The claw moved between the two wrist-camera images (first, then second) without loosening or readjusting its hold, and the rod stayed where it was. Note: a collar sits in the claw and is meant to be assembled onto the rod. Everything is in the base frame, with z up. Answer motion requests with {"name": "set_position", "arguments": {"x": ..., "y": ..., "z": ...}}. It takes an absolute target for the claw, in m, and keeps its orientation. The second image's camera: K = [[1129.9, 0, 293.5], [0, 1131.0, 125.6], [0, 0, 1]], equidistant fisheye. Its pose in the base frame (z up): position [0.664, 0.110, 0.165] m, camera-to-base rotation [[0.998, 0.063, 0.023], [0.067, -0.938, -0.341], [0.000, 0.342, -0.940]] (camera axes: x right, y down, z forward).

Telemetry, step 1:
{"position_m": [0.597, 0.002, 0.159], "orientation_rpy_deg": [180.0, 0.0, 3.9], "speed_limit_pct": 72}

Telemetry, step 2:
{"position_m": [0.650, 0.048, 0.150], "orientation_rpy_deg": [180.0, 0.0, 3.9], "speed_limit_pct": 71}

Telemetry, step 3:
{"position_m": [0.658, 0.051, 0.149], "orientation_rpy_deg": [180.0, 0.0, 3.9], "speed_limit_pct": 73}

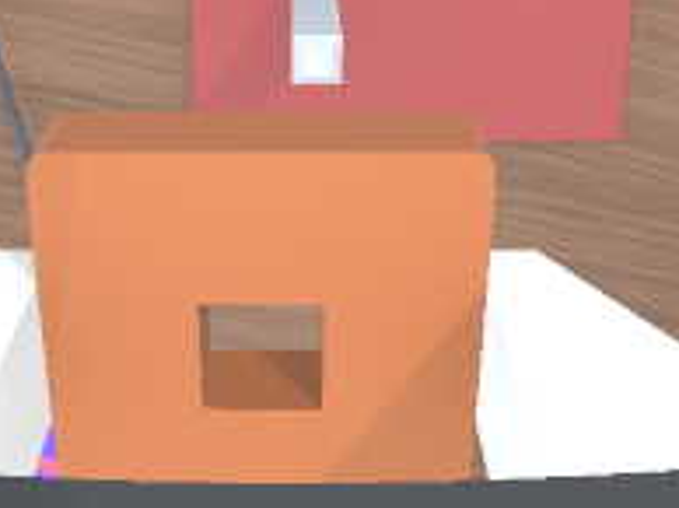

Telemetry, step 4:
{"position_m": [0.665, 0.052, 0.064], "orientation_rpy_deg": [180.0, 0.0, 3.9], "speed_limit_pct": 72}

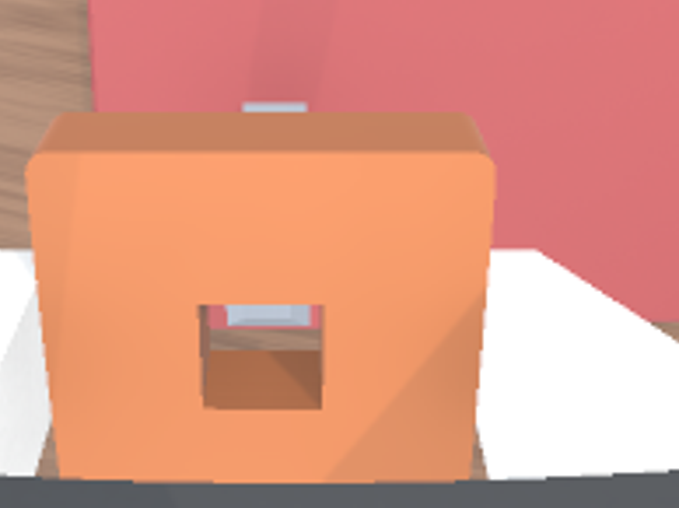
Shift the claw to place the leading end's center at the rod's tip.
{"name": "set_position", "arguments": {"x": 0.665, "y": 0.052, "z": 0.062}}

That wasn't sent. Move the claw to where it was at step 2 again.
{"name": "set_position", "arguments": {"x": 0.650, "y": 0.048, "z": 0.150}}
